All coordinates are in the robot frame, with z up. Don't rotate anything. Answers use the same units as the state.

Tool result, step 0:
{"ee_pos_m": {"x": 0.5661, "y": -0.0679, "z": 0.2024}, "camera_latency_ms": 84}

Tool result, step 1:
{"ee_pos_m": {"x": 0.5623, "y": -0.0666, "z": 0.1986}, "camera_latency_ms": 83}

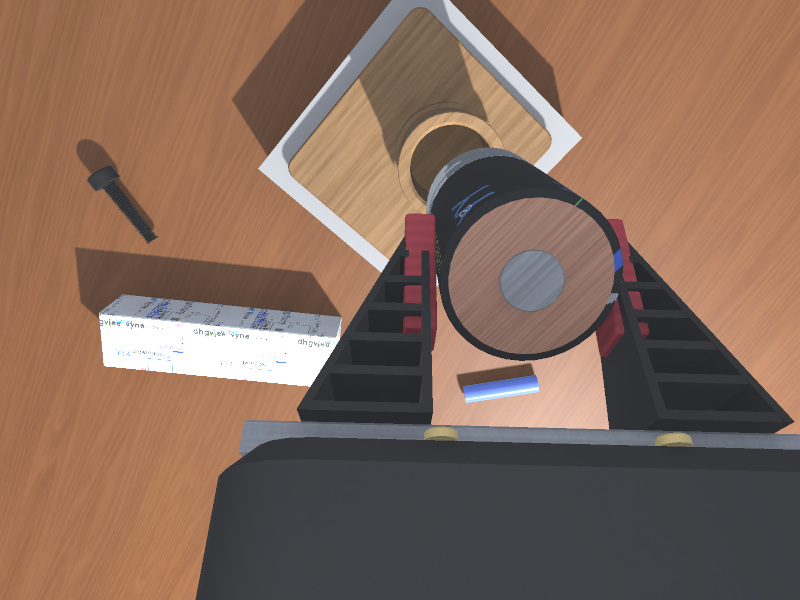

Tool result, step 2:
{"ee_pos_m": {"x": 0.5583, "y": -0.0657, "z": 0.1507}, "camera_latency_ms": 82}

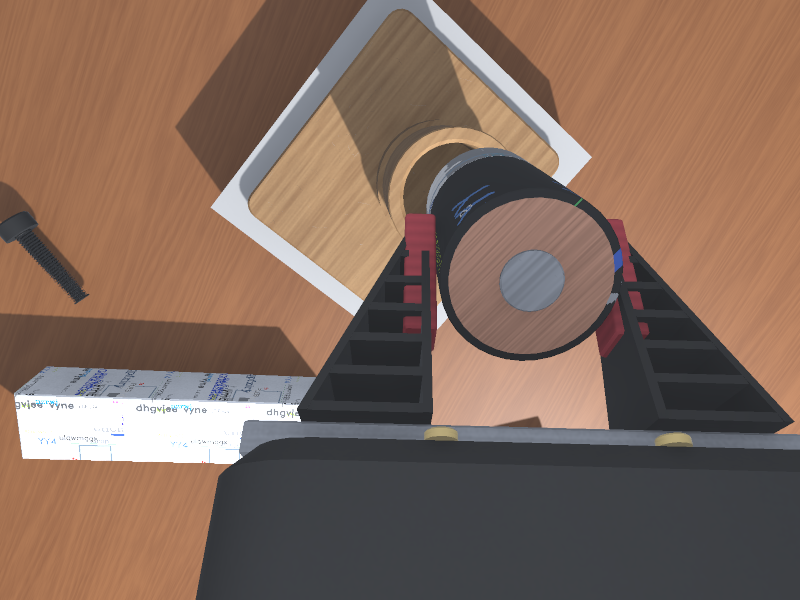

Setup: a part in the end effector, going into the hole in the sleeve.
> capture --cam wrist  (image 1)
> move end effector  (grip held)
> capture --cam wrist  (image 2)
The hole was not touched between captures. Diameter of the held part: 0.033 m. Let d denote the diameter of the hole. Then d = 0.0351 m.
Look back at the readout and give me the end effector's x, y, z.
{"x": 0.5583, "y": -0.0657, "z": 0.1507}

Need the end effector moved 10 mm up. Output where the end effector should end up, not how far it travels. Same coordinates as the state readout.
{"x": 0.5583, "y": -0.0657, "z": 0.1607}
